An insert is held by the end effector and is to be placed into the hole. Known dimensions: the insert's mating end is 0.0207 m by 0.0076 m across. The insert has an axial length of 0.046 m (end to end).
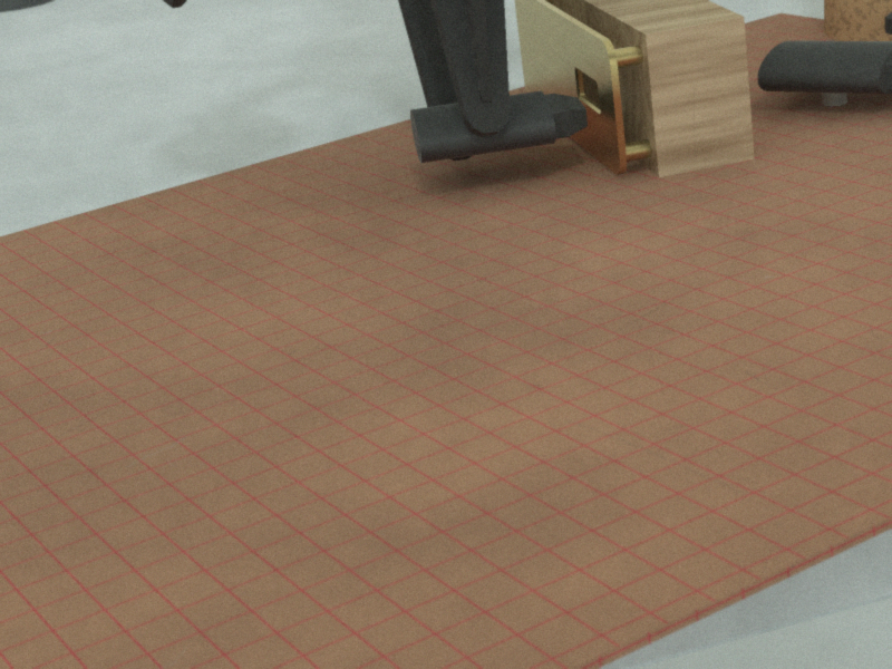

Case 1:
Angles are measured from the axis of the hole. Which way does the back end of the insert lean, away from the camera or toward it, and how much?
Away from the camera, 6 degrees.

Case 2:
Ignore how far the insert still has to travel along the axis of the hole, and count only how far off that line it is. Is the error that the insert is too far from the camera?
No

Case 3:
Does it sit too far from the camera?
No.

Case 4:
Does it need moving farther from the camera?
Yes.

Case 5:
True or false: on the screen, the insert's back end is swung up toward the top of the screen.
True

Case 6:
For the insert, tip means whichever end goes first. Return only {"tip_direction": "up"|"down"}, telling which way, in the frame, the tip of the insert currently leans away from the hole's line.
{"tip_direction": "down"}

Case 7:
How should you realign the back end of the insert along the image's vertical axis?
Tilt it down

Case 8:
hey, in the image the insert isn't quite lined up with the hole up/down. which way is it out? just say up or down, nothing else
down

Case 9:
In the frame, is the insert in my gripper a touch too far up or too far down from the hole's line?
down

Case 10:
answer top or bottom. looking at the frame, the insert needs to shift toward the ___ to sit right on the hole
top
